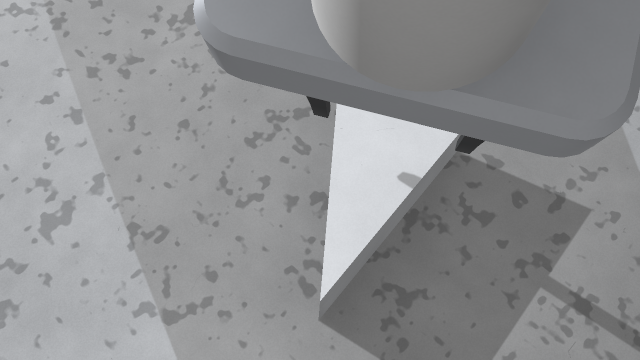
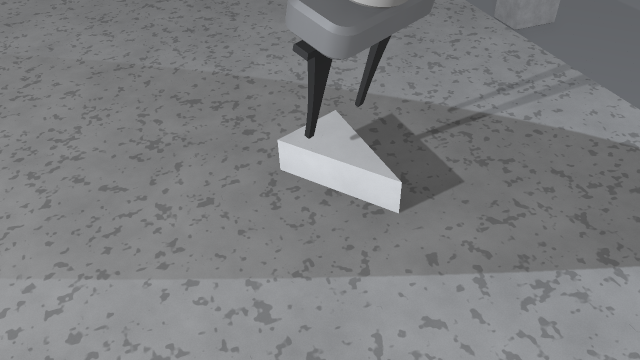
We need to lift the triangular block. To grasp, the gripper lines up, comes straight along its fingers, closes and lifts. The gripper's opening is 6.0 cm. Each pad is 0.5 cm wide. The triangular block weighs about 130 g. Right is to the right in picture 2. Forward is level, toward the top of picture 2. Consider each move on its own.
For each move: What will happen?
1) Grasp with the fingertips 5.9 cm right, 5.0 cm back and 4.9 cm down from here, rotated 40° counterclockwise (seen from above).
The fingers miss it, and close on air.
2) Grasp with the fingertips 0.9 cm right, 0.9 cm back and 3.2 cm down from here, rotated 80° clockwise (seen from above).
A finger hits the triangular block on the way in.
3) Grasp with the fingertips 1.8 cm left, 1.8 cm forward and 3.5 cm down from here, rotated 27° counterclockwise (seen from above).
A finger hits the triangular block on the way in.
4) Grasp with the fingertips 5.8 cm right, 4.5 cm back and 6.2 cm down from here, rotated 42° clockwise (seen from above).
A finger hits the table on the way in.
